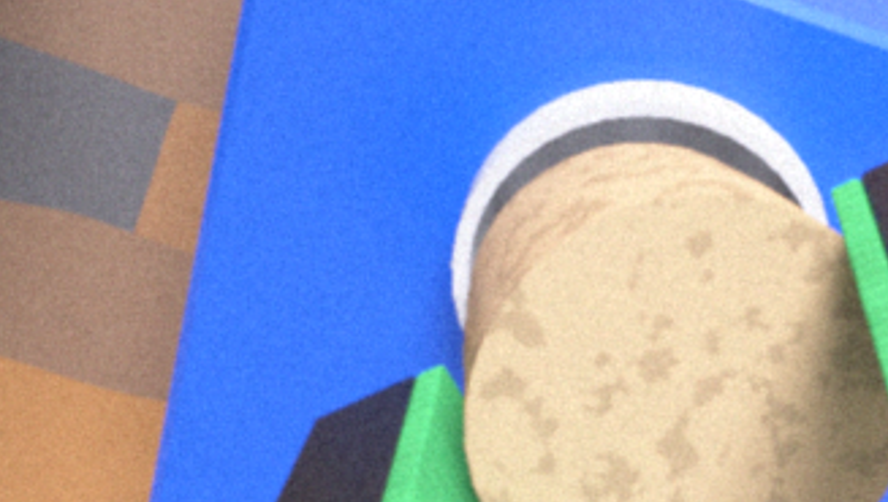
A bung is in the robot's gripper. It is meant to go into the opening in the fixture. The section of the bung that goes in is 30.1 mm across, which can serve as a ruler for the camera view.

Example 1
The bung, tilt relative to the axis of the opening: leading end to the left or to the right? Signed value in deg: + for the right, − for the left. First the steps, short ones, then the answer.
Leading end at [637, 309]
20 mm back along its center line: [691, 402]
If it were straight, that would be at [636, 428]
The difference has a component of 54.8 px to the right
At about 14.17 px/mm, that's 54.8 / 14.17 = 3.9 mm
Its back end leans asin(3.9 / 20) = 11° that way, so its leading end points to the left
Answer: -11
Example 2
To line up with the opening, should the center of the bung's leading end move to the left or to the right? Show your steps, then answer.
Leading end at [637, 309], opening at [647, 285]
Gap along the axis ≈ 8.7 mm
Pushed straight in, it lands at [637, 267]
Its miss has a component of 9.3 px to the left
Scale that way ≈ 11.53 px/mm
Offset = 9.3 / 11.53 = 0.8 mm
Answer: right
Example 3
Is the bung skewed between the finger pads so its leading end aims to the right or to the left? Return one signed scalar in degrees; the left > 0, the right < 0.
12
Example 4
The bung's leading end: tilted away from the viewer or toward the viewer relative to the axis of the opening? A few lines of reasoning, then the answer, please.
Leading end at [637, 309]
20 mm back along its center line: [691, 402]
If it were straight, that would be at [636, 428]
The difference has a component of 23.4 px toward the viewer
At about 12.33 px/mm, that's 23.4 / 12.33 = 1.9 mm
Its back end leans asin(1.9 / 20) = 5° that way, so its leading end points away from the viewer
Answer: away
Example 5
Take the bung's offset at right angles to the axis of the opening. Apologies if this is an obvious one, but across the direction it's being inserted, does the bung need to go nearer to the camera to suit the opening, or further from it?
further
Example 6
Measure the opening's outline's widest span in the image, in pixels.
352 px
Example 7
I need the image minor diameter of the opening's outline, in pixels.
320 px
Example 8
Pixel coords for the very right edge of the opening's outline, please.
[820, 288]
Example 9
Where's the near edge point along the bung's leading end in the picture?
[634, 143]
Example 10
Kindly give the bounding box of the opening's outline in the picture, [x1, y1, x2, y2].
[469, 115, 821, 436]
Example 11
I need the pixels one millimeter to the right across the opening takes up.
11.5
